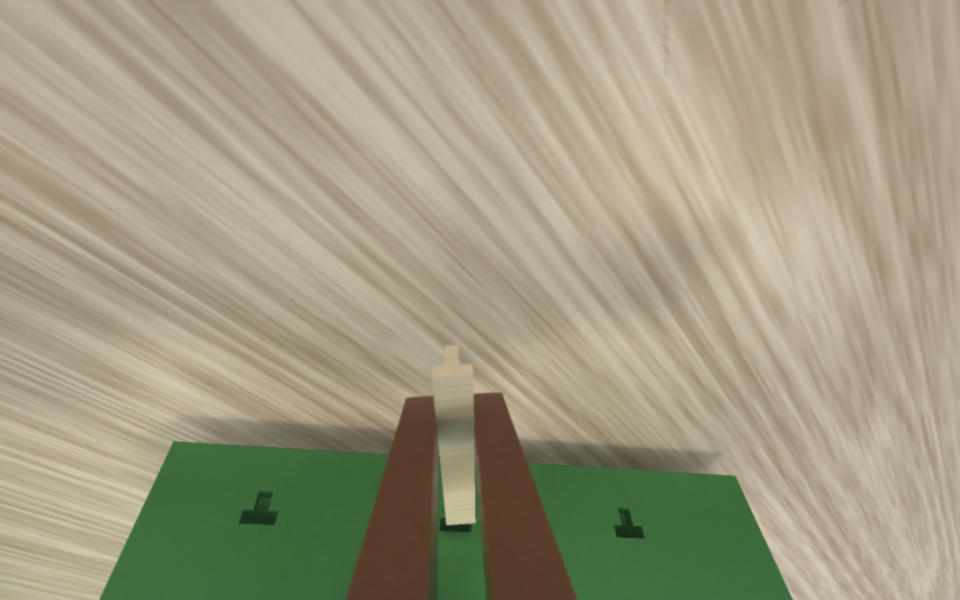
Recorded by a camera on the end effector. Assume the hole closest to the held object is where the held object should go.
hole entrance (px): (455, 515)

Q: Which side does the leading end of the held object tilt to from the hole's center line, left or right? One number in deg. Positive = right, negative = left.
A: 11
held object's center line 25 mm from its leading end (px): (457, 457)
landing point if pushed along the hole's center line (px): (458, 515)
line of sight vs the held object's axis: 26°
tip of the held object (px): (460, 509)

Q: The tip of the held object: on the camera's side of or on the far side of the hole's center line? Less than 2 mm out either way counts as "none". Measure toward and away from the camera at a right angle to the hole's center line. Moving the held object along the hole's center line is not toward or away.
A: none
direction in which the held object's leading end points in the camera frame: [0.00, 0.75, 0.66]
